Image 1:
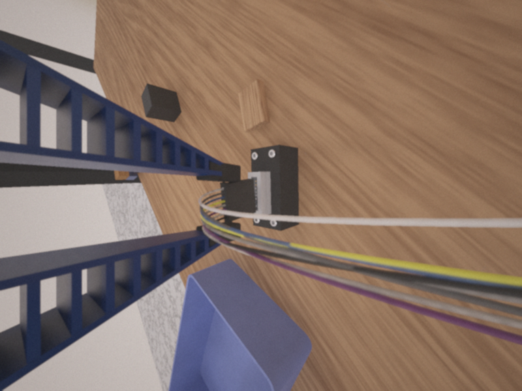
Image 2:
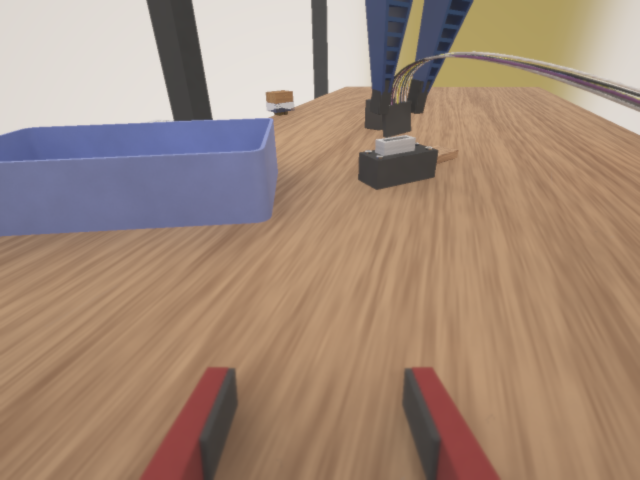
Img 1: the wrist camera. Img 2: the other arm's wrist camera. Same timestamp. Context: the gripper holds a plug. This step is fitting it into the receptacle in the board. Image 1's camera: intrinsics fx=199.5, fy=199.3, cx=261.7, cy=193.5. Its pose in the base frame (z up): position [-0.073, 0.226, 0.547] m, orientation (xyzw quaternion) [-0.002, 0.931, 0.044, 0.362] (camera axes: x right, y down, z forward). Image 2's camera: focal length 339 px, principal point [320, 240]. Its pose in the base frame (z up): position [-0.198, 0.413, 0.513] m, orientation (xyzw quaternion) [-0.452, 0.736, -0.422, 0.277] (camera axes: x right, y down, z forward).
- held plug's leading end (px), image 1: [252, 195]
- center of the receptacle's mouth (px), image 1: [254, 193]
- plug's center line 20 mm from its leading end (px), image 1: [228, 202]
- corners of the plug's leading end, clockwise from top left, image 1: [248, 178], [253, 178], [256, 212], [251, 211]
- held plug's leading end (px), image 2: [397, 134]
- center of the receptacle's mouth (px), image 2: [395, 138]
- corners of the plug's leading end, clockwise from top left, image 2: [383, 137], [407, 130], [411, 131], [386, 138]
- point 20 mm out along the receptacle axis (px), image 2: [398, 112]
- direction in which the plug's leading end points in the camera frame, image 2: [0.15, 0.85, 0.50]
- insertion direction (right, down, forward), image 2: [0.03, 0.87, 0.49]
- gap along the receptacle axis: 4 mm
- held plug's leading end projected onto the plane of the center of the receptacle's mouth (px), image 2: [396, 139]
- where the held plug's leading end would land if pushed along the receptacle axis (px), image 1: [256, 195]
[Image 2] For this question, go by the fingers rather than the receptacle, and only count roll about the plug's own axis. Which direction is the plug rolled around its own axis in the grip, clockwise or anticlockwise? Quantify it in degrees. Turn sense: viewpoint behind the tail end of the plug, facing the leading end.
clockwise, 5°
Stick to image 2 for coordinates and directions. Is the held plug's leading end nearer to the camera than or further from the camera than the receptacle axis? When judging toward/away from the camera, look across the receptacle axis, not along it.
nearer
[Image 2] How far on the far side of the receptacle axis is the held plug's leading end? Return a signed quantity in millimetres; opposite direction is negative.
-2
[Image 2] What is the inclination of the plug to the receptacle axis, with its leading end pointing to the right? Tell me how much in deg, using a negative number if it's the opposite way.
6
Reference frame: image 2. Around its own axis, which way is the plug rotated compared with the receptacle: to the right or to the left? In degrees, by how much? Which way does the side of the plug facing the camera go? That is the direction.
left, 3°
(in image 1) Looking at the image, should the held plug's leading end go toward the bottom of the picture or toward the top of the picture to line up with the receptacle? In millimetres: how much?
up, 1 mm
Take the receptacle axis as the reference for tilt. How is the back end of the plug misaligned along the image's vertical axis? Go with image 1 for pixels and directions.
Tilted down
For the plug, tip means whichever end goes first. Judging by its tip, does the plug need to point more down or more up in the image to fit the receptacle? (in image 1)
down
